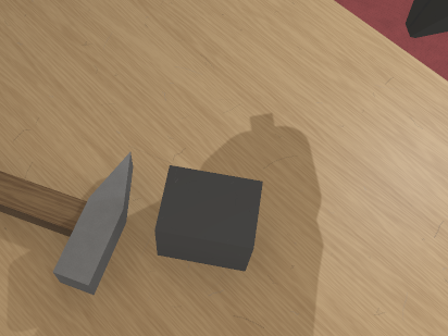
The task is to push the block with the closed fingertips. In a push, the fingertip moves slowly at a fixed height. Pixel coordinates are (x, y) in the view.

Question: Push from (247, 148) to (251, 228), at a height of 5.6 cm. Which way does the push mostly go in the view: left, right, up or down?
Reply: down

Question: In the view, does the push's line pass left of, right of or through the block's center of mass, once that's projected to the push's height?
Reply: Right of it

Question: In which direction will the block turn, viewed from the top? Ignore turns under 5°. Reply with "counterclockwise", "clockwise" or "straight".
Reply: clockwise
